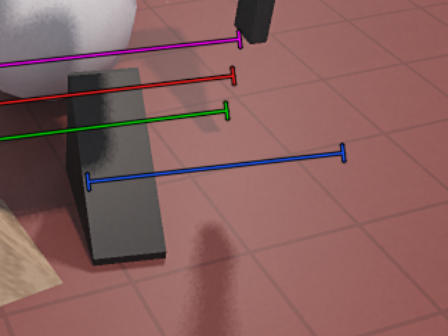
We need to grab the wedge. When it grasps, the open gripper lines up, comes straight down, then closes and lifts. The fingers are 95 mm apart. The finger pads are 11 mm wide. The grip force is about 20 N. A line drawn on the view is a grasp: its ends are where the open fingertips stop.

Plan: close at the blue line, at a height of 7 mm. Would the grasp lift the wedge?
No
